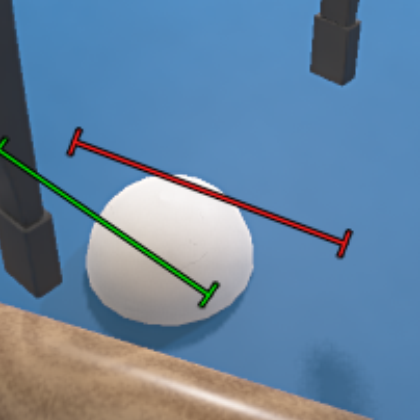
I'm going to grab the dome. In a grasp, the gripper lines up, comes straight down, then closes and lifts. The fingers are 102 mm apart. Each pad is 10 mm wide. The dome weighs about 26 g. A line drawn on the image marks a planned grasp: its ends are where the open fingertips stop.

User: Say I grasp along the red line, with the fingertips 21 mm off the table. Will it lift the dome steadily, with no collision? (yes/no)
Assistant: no
